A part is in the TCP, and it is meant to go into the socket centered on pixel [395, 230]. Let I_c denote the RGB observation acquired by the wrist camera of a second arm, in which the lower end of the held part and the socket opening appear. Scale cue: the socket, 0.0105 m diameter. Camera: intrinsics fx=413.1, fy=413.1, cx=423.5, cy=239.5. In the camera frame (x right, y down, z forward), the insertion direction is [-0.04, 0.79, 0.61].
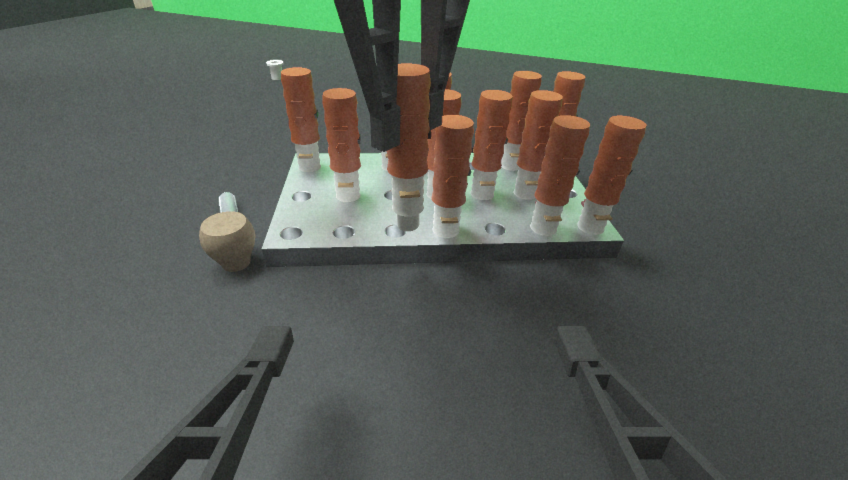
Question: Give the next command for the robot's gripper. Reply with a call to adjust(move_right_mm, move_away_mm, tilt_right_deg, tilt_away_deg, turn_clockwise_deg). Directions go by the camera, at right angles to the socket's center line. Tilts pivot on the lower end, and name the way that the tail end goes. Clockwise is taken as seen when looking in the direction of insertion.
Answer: adjust(-6.0, 18.2, 1, 0, 0)
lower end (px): (408, 225)
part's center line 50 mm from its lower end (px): (407, 117)
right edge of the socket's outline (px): (405, 230)
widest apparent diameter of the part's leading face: 21 px
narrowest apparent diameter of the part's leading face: 12 px
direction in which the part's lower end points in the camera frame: [-0.02, 0.79, 0.61]
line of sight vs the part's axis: 54 degrees
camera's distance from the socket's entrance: 21.2 cm
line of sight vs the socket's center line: 53 degrees
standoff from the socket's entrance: 17 mm
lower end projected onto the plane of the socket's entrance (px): (407, 253)
